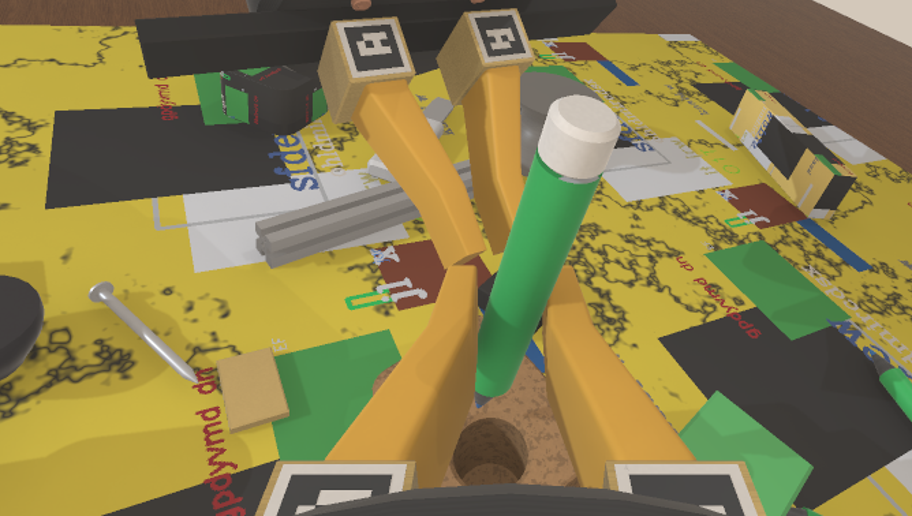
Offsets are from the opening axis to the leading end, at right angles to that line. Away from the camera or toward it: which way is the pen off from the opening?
away
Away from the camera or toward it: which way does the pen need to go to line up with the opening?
toward
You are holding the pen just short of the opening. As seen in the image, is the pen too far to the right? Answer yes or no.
No
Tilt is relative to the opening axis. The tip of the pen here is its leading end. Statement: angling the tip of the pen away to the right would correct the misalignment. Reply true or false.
true
